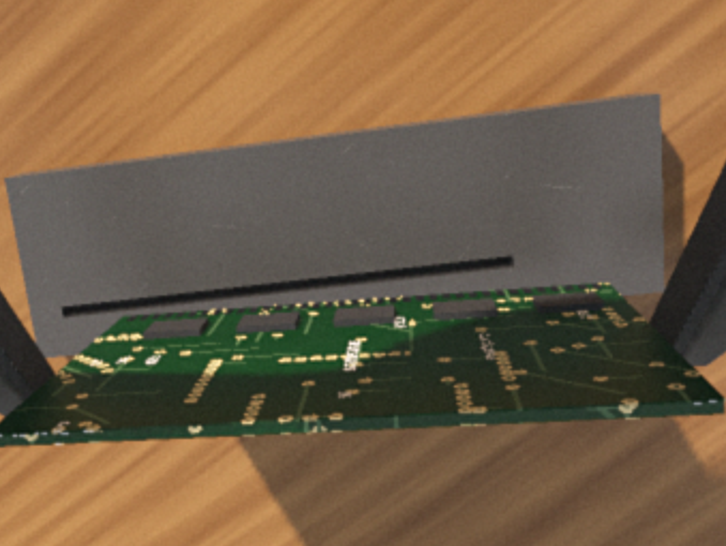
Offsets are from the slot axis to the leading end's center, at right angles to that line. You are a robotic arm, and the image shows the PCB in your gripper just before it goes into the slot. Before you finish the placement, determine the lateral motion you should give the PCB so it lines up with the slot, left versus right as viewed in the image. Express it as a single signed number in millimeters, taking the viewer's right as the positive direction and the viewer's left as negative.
-11.9 mm
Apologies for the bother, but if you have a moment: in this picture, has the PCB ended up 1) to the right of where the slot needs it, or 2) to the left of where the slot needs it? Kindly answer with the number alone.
1
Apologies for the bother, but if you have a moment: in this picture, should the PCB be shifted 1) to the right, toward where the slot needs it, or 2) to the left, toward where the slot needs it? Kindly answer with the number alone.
2
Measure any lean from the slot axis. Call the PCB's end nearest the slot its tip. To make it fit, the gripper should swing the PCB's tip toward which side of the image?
Left
